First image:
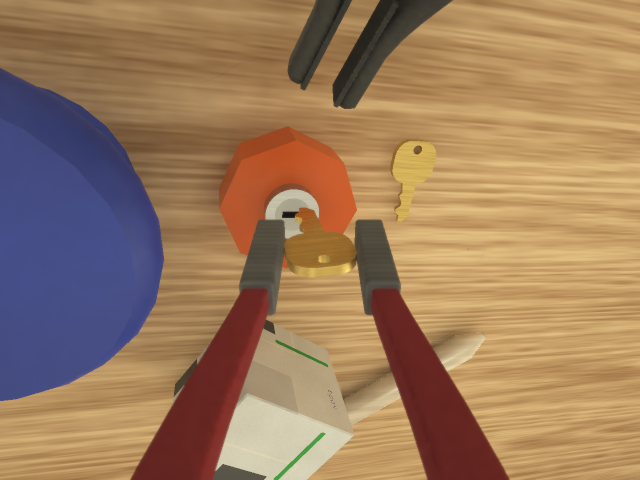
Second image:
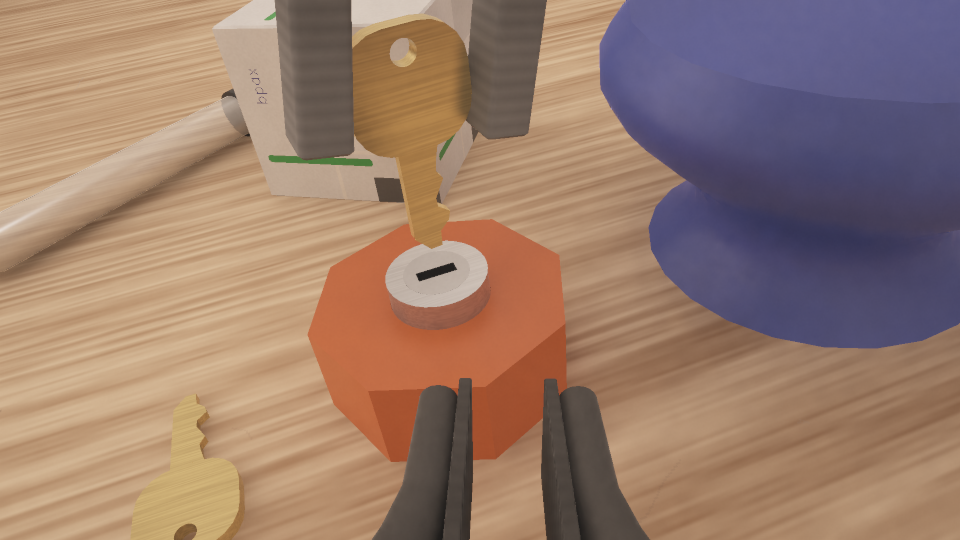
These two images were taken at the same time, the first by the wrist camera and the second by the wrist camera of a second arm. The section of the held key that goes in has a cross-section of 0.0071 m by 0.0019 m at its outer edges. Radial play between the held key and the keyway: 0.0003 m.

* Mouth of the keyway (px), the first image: x=292, y=214
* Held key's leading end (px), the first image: x=302, y=210
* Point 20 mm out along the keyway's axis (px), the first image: x=302, y=240
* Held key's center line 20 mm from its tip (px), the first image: x=313, y=238
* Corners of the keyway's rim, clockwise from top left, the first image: x=282, y=211, x=303, y=211, x=302, y=218, x=282, y=217
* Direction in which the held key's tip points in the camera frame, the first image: [-0.21, -0.47, 0.85]
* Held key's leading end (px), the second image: x=435, y=244
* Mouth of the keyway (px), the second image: x=436, y=271
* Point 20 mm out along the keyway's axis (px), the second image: x=420, y=184
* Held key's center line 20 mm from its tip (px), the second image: x=416, y=141
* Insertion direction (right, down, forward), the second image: [0.10, 0.77, 0.63]
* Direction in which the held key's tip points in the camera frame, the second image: [0.10, 0.77, 0.63]
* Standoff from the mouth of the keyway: 12.1 mm
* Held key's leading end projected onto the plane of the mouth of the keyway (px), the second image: x=444, y=295
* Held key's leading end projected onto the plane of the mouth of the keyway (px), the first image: x=296, y=196
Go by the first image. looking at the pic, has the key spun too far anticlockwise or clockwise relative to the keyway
anticlockwise
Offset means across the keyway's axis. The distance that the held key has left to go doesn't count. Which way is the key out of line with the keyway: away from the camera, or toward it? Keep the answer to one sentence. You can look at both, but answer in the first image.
It is out of line toward the camera.
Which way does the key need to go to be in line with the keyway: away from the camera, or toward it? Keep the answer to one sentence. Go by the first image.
It needs to go away from the camera.
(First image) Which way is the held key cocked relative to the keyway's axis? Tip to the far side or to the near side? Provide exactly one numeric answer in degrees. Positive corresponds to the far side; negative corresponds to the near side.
0
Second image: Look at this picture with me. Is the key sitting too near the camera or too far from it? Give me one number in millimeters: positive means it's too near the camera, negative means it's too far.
+7.4 mm
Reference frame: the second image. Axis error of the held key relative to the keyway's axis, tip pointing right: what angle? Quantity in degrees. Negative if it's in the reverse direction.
0
